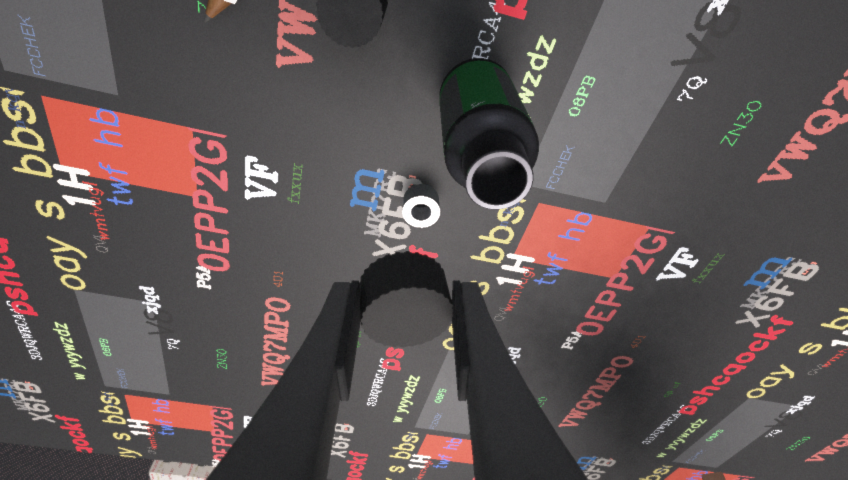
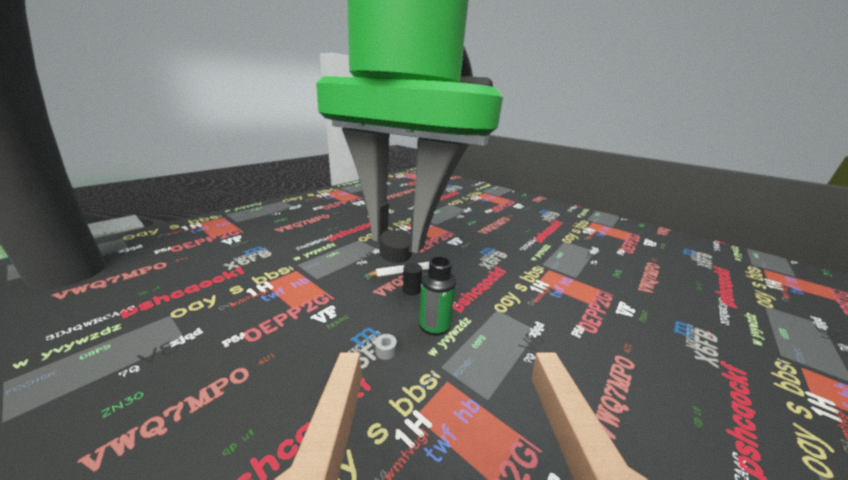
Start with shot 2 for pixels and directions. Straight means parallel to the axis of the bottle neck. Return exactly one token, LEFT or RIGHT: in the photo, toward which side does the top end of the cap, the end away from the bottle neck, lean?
RIGHT
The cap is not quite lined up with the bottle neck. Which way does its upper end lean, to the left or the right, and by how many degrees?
To the right, 5.7°
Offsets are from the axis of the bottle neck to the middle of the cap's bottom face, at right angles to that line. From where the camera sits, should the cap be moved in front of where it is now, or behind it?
behind
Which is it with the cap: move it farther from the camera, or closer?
Move it farther from the camera, 12.0 mm.
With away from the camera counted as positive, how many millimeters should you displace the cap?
12.0 mm
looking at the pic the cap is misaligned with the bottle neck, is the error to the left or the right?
to the left
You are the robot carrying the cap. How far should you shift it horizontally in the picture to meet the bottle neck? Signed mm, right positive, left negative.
+36.2 mm
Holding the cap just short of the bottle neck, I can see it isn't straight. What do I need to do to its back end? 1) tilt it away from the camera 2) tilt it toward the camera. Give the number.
1
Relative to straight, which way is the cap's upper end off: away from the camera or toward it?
Its upper end is off toward the camera.
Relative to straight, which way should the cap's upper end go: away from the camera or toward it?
Its upper end should go away from the camera.
